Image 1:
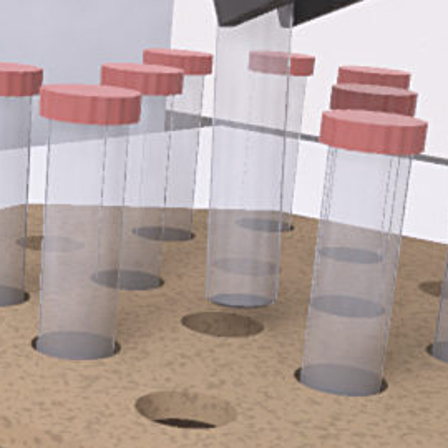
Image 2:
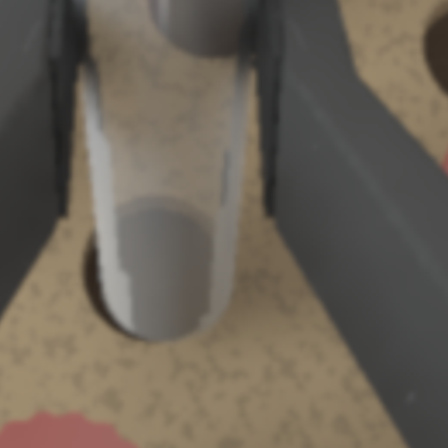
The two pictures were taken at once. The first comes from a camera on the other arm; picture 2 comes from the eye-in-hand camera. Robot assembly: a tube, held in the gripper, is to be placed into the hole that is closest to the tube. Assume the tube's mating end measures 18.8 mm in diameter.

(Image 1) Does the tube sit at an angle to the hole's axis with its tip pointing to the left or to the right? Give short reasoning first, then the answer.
Tip at (240, 300)
50 mm back along its center line: (250, 109)
If it were straight, that would be at (260, 110)
The difference has a component of 10.0 px to the left
At about 3.97 px/mm, that's 10.0 / 3.97 = 2.5 mm
Its top leans asin(2.5 / 50) = 3° that way, so its tip points to the right
Final answer: Right
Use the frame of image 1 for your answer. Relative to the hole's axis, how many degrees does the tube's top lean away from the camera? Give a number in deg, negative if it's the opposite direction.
2
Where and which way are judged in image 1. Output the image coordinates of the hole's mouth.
(222, 324)
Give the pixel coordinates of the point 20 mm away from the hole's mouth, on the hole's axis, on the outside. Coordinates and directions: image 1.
(229, 251)
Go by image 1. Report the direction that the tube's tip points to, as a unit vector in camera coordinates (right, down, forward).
[-0.03, 0.97, 0.25]
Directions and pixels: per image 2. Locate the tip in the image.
(167, 280)
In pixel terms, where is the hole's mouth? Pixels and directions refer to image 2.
(155, 266)
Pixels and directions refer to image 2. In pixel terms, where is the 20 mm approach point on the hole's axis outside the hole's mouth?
(154, 225)
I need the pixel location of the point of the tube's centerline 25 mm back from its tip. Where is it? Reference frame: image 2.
(167, 214)
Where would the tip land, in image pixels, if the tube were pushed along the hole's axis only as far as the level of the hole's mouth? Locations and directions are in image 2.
(167, 293)
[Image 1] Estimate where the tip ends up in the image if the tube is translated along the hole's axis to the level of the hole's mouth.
(238, 326)
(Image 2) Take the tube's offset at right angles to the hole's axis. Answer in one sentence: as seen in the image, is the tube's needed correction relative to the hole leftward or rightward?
Its needed correction is leftward.
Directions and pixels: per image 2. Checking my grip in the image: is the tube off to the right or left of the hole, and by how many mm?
Right, 1.8 mm
